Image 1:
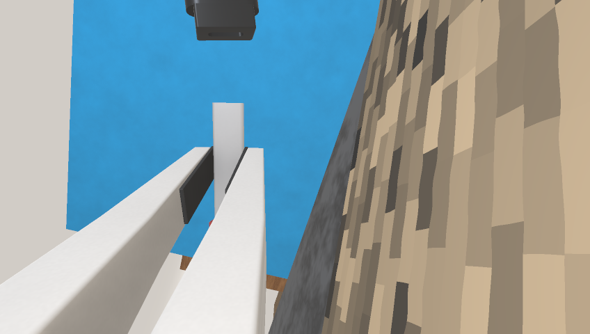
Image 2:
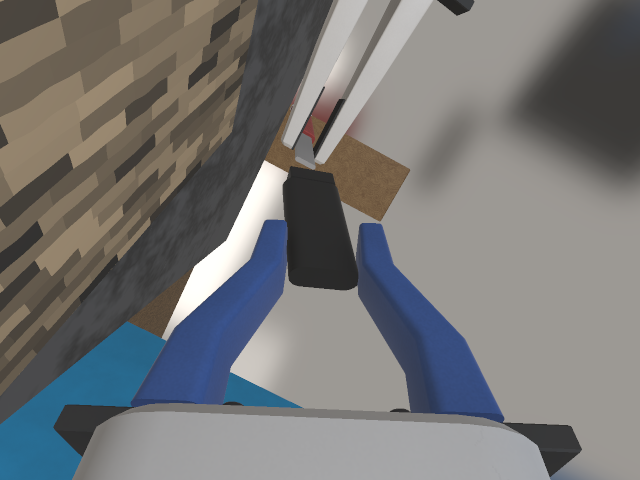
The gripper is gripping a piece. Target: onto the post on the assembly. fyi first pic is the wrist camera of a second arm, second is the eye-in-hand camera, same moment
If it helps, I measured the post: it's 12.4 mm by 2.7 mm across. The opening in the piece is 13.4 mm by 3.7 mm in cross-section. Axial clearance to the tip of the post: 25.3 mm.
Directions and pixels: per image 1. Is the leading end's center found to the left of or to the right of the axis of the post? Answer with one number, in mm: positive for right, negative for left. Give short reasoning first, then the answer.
Leading end at (226, 34), post at (228, 103)
Gap along the axis ≈ 25.3 mm
Pushed straight on, it lands at (227, 102)
Its miss has a component of 1.1 px left
Scale that way ≈ 2.61 px/mm
Offset = 1.1 / 2.61 = 0.4 mm
Answer: -0.4
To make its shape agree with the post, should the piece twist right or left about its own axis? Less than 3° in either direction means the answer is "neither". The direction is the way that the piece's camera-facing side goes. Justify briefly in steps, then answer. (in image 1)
Across its leading end, its midline runs from (196, 34) to (254, 34)
Matched to the post, that would run from (197, 37) to (254, 31)
So it's rolled about 16° right
Answer: left
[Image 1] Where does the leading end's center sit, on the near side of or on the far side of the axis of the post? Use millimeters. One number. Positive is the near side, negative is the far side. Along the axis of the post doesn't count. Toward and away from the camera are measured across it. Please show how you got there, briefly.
Image 1: leading end at (226, 34), post at (228, 103)
Image 2: leading end at (309, 179), post at (305, 163)
Let g be the gap along the axis, d the offset away from image 1's camera, and s the offset to the right in image 1
s ≈ -0.4 mm
In image 1 it looks 25.3 mm out along the axis: 1.0 g - 0.05 d = 25.3
In image 2 it looks 7.9 mm out along the axis: 0.37 g + 0.86 d - 0.35 s = 7.9
Solving: g = 25.2 mm, d = -1.8 mm
Answer: 1.8
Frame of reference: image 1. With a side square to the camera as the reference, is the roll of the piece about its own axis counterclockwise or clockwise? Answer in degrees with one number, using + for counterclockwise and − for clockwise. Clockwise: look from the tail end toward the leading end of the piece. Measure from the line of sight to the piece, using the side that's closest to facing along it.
6
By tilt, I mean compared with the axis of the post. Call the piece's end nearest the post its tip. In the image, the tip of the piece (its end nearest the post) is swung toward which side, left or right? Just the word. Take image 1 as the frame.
right
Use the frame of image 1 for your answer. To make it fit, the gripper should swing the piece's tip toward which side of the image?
Left
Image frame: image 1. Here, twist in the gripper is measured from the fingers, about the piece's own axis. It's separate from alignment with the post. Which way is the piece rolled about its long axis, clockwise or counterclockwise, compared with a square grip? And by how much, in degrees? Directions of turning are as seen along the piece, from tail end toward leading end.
14° clockwise
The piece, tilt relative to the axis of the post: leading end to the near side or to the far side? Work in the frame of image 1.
near side
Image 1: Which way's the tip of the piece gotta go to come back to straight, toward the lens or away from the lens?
Away
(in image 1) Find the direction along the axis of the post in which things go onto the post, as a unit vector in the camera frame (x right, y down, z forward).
[-0.02, 0.99, 0.14]
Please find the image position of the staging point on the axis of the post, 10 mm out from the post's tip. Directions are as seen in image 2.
(306, 170)
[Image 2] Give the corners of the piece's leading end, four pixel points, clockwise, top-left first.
(290, 165), (333, 173), (326, 192), (284, 185)
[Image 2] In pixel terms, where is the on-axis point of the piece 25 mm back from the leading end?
(314, 211)
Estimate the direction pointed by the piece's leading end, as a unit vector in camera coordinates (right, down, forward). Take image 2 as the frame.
[-0.11, -0.68, 0.72]
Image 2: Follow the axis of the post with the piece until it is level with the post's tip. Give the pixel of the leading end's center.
(307, 160)
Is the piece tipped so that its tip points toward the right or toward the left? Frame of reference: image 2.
Its tip points toward the left.
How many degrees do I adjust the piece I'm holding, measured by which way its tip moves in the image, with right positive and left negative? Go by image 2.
2°
